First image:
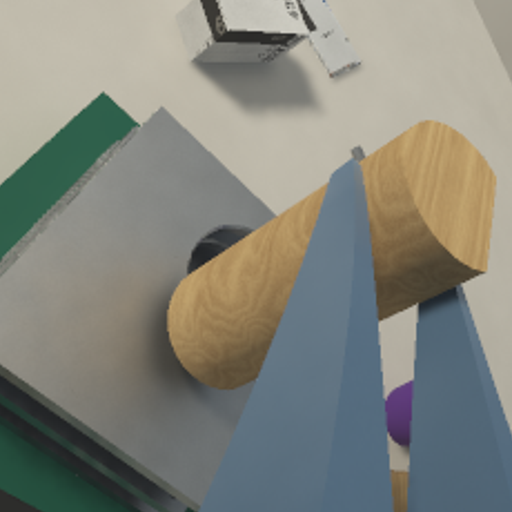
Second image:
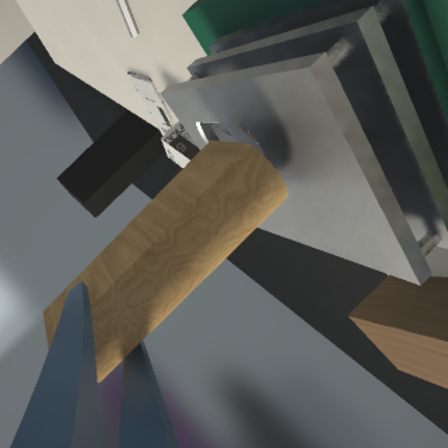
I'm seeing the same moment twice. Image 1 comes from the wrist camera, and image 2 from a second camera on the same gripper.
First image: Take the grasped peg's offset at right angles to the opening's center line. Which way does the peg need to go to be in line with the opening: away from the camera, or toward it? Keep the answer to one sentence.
It needs to go away from the camera.
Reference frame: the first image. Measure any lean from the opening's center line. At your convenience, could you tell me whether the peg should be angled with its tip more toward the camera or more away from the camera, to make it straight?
Away
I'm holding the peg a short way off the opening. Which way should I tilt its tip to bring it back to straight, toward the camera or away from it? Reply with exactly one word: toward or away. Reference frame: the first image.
away
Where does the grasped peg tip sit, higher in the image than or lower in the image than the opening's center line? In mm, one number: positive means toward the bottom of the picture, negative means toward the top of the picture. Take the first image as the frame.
10.9
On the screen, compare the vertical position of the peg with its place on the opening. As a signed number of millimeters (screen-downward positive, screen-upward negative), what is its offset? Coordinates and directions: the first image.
+10.9 mm
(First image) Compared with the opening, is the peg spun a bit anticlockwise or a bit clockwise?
anticlockwise
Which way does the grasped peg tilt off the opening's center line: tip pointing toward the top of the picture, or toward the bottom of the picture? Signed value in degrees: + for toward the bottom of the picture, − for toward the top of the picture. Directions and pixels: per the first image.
5
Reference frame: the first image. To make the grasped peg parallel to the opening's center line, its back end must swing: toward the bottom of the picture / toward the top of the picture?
down
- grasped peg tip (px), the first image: [225, 325]
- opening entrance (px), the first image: [240, 282]
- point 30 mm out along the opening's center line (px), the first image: [297, 257]
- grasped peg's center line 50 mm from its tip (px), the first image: [330, 266]
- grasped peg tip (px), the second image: [246, 163]
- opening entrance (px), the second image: [230, 145]
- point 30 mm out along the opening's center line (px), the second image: [178, 195]
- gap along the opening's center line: 8.1 mm
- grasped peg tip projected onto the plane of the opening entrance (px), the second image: [262, 148]
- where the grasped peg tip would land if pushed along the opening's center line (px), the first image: [210, 331]
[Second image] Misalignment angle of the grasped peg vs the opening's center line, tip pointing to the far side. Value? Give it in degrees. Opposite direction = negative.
-5
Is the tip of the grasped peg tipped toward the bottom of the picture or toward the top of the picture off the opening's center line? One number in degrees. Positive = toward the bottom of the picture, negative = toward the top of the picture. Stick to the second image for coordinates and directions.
-1
